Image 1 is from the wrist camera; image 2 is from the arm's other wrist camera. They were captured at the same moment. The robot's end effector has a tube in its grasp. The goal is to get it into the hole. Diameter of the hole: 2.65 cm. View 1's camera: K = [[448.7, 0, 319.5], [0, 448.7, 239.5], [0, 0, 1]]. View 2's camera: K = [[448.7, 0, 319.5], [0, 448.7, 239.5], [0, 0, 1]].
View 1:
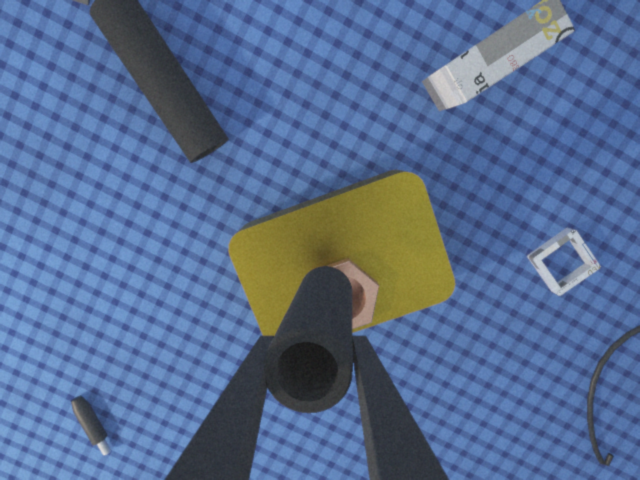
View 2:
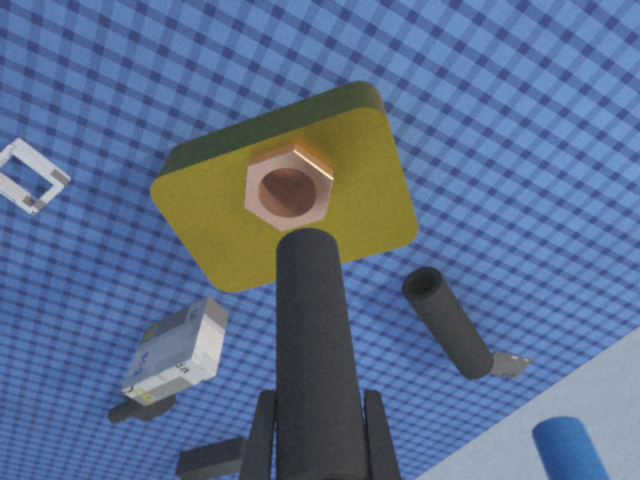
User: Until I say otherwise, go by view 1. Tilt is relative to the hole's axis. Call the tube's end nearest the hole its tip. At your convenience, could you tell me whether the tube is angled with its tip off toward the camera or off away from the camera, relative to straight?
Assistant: Away

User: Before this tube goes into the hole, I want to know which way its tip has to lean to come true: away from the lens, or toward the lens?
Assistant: Toward the lens

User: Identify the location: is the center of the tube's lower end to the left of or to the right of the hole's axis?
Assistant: Left

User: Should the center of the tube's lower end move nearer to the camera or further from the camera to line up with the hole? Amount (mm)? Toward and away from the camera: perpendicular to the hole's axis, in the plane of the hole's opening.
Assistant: Further, 13.1 mm

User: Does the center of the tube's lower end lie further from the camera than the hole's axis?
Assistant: No

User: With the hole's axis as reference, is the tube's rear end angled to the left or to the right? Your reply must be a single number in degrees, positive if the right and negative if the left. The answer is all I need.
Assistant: -4

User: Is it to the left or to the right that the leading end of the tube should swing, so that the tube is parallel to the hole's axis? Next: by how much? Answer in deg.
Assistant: Left, 4 degrees
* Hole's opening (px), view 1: [342, 298]
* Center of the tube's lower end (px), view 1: [325, 292]
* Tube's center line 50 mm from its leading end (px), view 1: [318, 324]
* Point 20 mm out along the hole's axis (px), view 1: [343, 311]
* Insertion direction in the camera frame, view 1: [0.00, -0.19, 0.98]
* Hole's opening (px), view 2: [287, 193]
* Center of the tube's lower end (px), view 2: [307, 251]
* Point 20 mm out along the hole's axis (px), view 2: [284, 219]
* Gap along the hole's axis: 25.7 mm
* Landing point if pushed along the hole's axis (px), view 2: [308, 216]
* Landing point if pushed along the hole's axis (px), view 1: [325, 277]

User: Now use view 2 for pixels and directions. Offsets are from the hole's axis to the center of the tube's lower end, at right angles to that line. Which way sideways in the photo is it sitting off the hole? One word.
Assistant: right
